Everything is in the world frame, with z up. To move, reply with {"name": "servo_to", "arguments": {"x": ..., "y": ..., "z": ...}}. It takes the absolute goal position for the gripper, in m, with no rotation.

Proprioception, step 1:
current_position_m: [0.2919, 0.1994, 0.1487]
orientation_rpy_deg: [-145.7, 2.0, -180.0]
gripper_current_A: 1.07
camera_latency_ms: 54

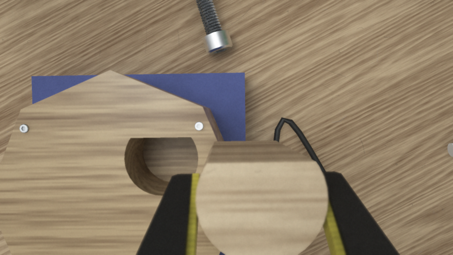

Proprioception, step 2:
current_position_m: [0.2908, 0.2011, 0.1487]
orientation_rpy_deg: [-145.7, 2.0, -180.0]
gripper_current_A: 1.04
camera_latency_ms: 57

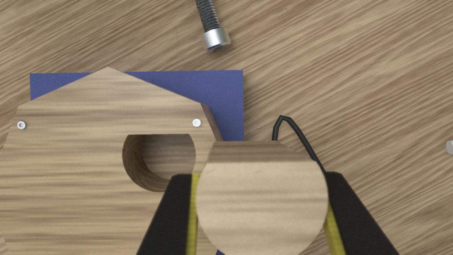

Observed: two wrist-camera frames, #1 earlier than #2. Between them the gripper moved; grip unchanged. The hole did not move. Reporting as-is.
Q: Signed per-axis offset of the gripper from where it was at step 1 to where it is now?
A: [-0.0011, 0.0017, 0.0000]

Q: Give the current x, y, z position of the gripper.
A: [0.2908, 0.2011, 0.1487]
